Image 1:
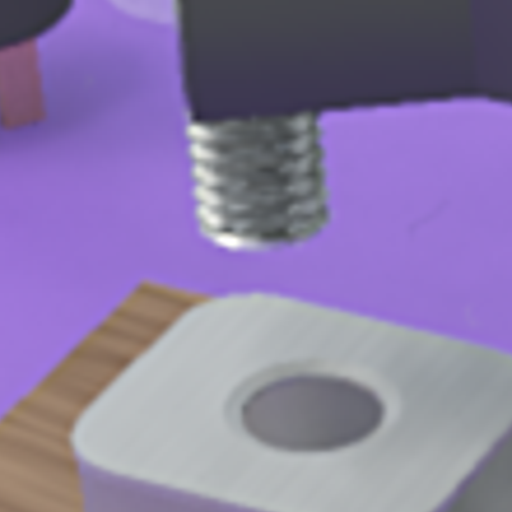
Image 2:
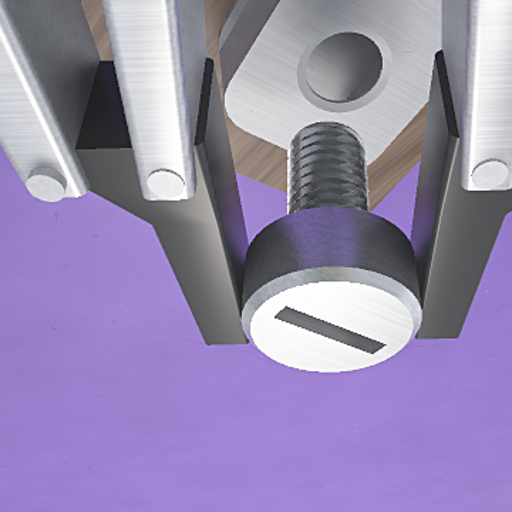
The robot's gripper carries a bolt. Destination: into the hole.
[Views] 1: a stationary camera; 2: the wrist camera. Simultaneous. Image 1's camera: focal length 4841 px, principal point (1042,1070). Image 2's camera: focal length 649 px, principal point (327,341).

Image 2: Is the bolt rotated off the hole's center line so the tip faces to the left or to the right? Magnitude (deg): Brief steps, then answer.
Tip at (326,150)
30 mm back along its center line: (330,265)
If it were straight, that would be at (351,262)
The difference has a component of 21.9 px to the left
At about 5.57 px/mm, that's 21.9 / 5.57 = 3.9 mm
Its tail end leans asin(3.9 / 30) = 7° that way, so its tip points to the right
Answer: right, 7°
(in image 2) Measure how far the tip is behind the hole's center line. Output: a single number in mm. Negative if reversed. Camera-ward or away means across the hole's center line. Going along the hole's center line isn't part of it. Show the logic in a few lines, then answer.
Image 2: tip at (326,150), hole at (344,71)
Image 1: tip at (265,225), hole at (312,406)
Let g be the gap along the axis, d the offset away from image 2's camera, and s the offset to the right in image 2
s ≈ -7.7 mm
In image 2 it looks 13.2 mm out along the axis: 0.58 g + 0.81 d + 0.04 s = 13.2
In image 1 it looks 21.5 mm out along the axis: 0.84 g - 0.16 d - 0.51 s = 21.5
Solving: g = 21.2 mm, d = 1.5 mm
Answer: 1.5
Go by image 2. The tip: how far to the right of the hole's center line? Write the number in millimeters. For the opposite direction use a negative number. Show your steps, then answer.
Tip at (326,150), hole at (344,71)
Gap along the axis ≈ 21.1 mm
Pushed straight in, it lands at (312,87)
Its miss has a component of 35.2 px to the left
Scale that way ≈ 4.56 px/mm
Offset = 35.2 / 4.56 = 7.7 mm
Answer: -7.7
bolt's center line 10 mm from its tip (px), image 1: (256,145)
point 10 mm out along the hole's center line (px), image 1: (307,335)
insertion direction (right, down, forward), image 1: [-0.03, 0.76, 0.65]
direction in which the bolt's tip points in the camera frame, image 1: [0.01, 0.83, 0.55]
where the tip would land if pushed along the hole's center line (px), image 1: (278,377)
